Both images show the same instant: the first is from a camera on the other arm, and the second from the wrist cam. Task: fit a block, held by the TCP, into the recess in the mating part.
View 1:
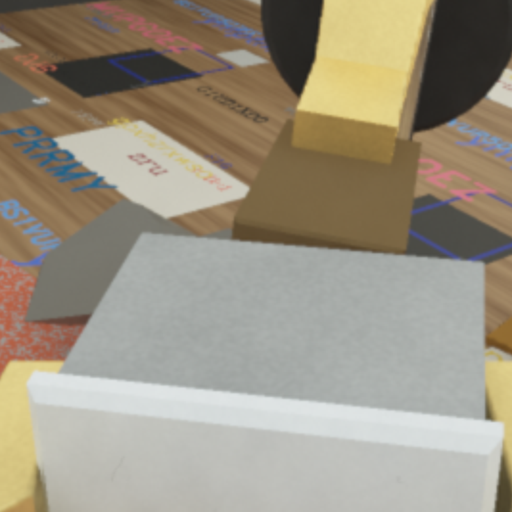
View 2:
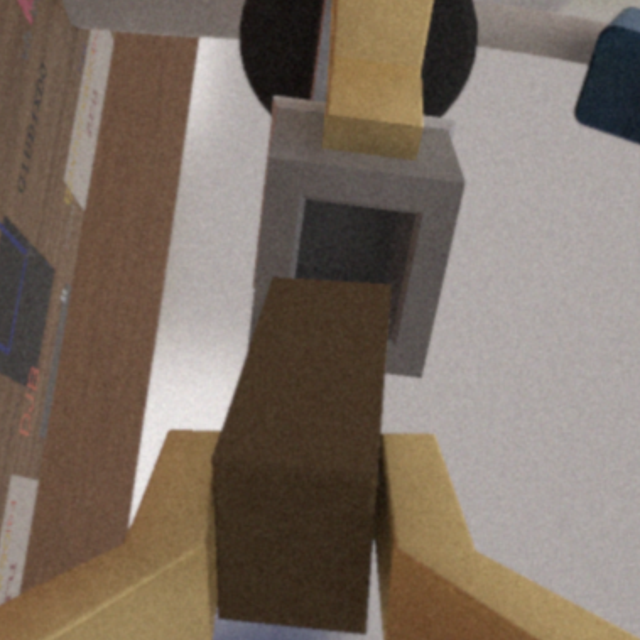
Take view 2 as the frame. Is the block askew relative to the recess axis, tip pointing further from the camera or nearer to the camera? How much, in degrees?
further, 1°
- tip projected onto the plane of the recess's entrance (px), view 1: (284, 384)
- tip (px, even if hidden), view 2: (329, 347)
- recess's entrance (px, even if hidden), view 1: (306, 366)
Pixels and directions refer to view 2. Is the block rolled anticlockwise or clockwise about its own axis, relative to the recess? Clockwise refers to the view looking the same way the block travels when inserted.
anticlockwise
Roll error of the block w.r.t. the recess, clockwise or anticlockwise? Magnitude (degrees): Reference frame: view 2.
anticlockwise, 6°
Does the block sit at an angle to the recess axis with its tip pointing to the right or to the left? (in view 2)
right
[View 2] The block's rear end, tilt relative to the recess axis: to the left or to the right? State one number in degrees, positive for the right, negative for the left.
-5
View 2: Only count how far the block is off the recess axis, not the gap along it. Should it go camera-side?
Yes.
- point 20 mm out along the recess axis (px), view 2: (350, 325)
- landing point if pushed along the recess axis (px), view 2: (331, 285)
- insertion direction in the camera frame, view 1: [-0.17, 0.45, -0.88]
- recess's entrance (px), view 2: (349, 274)
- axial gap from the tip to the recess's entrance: 23.3 mm
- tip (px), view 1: (309, 292)
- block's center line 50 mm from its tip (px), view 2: (292, 550)
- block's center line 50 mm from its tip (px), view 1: (346, 177)
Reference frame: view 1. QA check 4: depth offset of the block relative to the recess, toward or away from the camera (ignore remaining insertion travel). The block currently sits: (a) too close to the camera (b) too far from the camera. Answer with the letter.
b
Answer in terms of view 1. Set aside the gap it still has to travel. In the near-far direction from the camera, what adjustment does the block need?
Move it nearer the camera.
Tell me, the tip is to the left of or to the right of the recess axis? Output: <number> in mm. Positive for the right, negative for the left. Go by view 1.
-2.3
